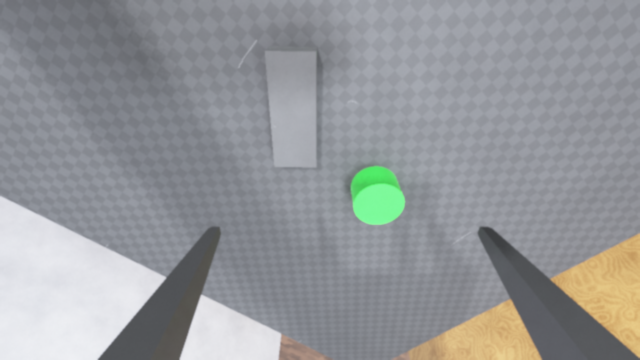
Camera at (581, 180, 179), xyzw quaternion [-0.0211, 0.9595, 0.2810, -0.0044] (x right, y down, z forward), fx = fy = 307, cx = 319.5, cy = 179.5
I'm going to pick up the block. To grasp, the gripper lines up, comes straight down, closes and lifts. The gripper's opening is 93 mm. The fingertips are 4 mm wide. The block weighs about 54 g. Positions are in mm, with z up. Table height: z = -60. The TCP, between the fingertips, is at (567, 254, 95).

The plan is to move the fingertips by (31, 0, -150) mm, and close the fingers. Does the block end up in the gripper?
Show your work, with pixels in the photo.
Open fingertips: (234, 96) and (354, 96)
Their height above the table: 5 mm
Way in: clear.
The fingers overlap it by 15 mm from their tips.
Width at the pads: 34 mm
Once gripped, the pads press on it head-on.
Weight: about 54 g
Center of mass: (294, 110), 9 mm horizontally from the middle of where it's gripped
The pads can hold that.
Answer: Yes.

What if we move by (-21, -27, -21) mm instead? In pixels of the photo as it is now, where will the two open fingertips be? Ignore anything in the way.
(282, 139) and (531, 139)

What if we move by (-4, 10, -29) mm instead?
(249, 204) and (452, 204)

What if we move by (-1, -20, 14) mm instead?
(202, 210) and (526, 210)

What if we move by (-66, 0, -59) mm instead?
(376, 158) and (554, 158)

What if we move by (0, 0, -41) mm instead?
(243, 171) and (440, 171)

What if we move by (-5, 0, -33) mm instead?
(251, 180) and (457, 180)

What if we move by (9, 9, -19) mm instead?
(215, 213) and (432, 213)
